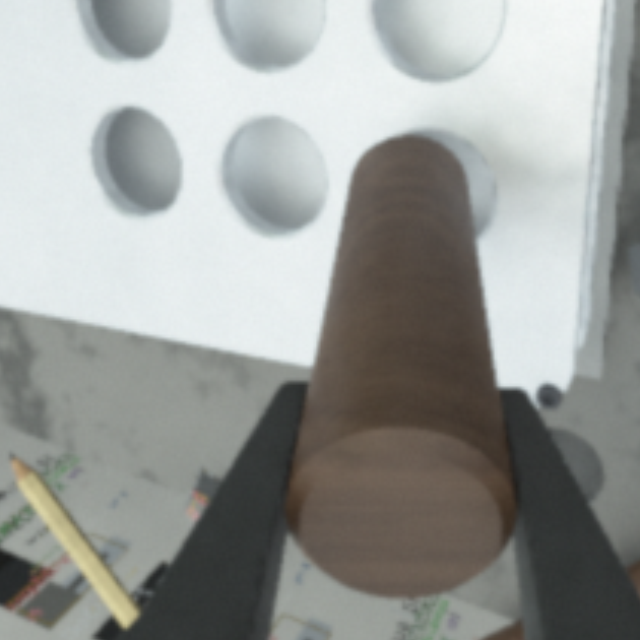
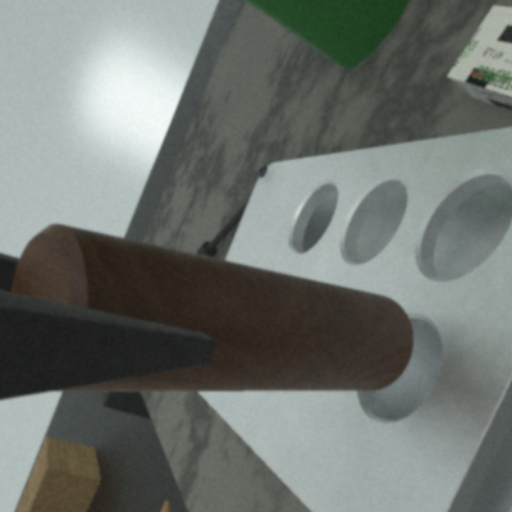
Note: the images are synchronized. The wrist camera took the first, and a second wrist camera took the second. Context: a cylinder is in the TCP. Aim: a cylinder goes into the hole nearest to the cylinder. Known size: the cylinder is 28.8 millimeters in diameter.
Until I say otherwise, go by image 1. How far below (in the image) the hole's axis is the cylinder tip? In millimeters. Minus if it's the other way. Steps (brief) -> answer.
Tip at (408, 187), hole at (429, 195)
Gap along the axis ≈ 9.9 mm
Pushed straight in, it lands at (421, 178)
Its miss has a component of 15.8 px toward the top of the picture
Scale that way ≈ 3.83 px/mm
Offset = 15.8 / 3.83 = 4.1 mm
So: -4.1
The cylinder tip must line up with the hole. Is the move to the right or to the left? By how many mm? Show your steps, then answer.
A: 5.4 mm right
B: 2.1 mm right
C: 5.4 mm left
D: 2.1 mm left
Tip at (408, 187), hole at (429, 195)
Gap along the axis ≈ 9.9 mm
Pushed straight in, it lands at (421, 178)
Its miss has a component of 7.9 px to the left
Scale that way ≈ 3.76 px/mm
Offset = 7.9 / 3.76 = 2.1 mm
So: B
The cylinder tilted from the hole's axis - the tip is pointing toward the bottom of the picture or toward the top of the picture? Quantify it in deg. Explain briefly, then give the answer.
Tip at (408, 187)
50 mm back along its center line: (405, 300)
If it were straight, that would be at (315, 250)
The difference has a component of 45.6 px toward the bottom of the picture
At about 5.14 px/mm, that's 45.6 / 5.14 = 8.9 mm
Its back end leans asin(8.9 / 50) = 10° that way, so its tip points toward the top of the picture
So: up, 10°
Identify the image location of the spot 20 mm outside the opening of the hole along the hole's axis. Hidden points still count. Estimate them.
(402, 215)
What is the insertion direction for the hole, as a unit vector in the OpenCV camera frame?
[0.35, -0.25, 0.90]
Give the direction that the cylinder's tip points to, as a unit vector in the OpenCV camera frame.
[0.02, -0.43, 0.90]
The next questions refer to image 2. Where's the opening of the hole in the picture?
(396, 367)
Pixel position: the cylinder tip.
(373, 343)
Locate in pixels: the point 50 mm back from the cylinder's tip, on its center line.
(254, 330)
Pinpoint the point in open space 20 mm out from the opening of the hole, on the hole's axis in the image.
(346, 346)
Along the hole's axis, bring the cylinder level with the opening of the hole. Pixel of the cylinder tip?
(397, 353)
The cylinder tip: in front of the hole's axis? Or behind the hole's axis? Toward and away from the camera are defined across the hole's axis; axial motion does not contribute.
behind
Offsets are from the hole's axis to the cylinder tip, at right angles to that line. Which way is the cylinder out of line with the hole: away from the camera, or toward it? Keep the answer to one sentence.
It is out of line away from the camera.
